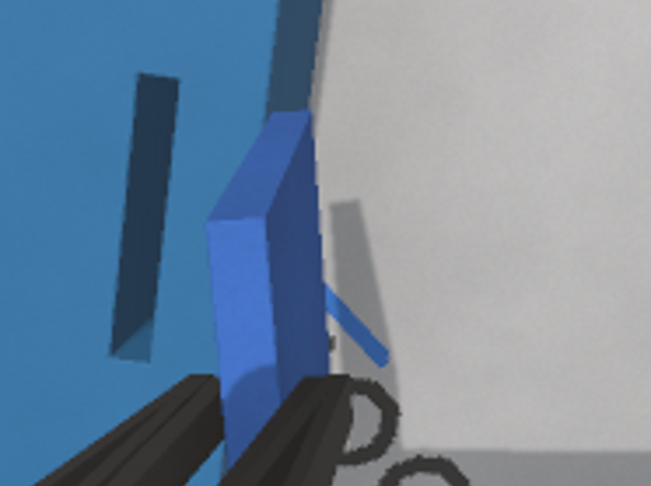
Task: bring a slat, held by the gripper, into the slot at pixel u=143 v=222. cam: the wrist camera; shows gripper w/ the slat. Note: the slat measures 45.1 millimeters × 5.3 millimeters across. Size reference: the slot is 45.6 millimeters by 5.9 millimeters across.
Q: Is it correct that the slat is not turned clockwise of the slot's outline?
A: Yes

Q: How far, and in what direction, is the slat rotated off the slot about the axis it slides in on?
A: 11 degrees counterclockwise

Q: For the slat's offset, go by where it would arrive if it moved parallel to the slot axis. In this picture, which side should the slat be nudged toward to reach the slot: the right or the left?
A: It should be nudged toward the left.

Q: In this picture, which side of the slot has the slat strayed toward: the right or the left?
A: It has strayed toward the right.

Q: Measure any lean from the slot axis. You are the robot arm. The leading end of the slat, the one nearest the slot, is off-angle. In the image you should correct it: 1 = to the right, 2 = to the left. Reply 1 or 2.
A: 1

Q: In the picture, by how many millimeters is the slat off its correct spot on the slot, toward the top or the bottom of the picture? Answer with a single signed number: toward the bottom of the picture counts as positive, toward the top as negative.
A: +4.0 mm

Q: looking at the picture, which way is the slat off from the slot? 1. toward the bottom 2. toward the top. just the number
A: 1

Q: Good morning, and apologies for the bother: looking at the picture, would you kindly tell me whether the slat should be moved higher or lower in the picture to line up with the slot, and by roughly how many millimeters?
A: Higher, by 4.0 mm
